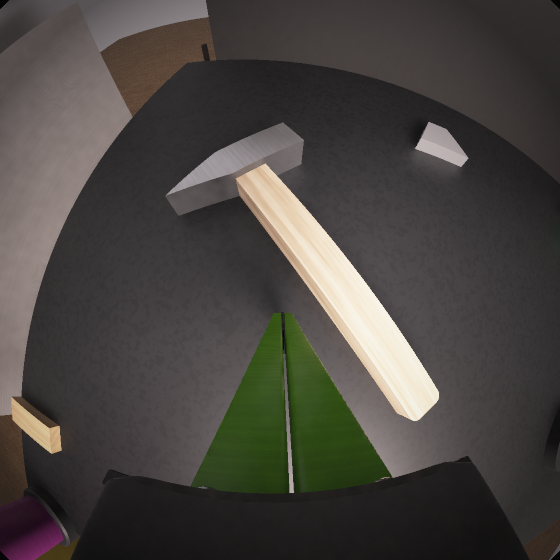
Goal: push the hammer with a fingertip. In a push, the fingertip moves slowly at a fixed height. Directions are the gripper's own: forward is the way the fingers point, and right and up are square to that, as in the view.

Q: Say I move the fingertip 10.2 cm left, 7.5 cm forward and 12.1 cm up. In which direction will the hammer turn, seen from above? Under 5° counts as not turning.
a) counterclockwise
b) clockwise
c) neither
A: b
